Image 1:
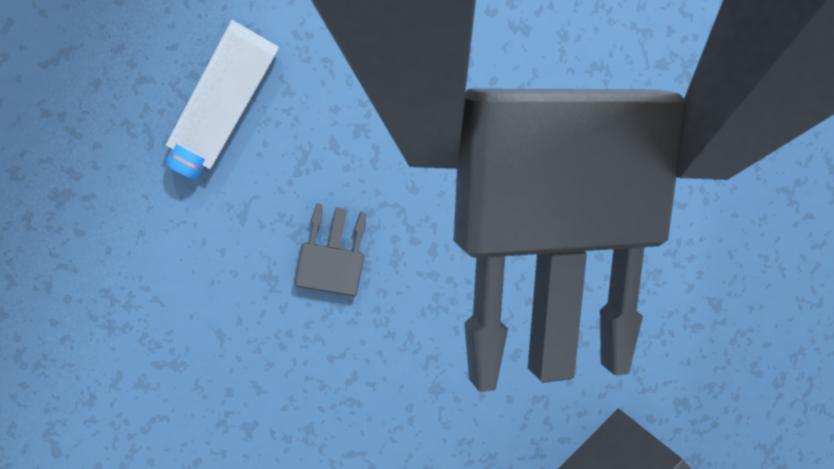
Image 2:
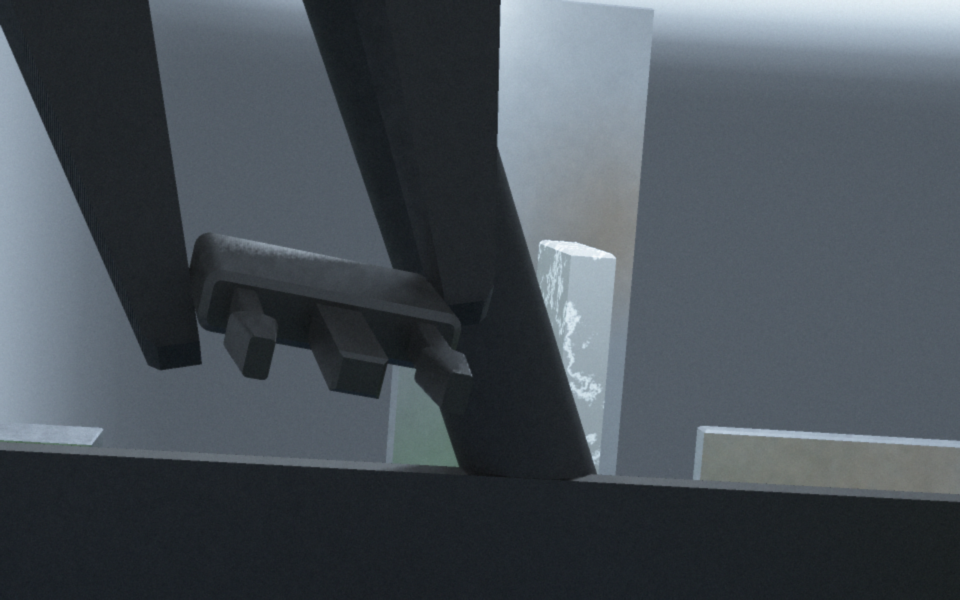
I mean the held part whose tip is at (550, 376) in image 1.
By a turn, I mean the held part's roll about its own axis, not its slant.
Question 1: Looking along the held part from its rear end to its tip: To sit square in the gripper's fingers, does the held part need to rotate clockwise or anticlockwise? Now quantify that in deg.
19.3° clockwise
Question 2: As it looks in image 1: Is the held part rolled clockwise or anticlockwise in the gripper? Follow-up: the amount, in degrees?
19.3° anticlockwise
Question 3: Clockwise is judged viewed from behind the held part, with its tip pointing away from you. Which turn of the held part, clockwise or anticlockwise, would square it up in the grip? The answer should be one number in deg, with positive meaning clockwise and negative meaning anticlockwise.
19.3
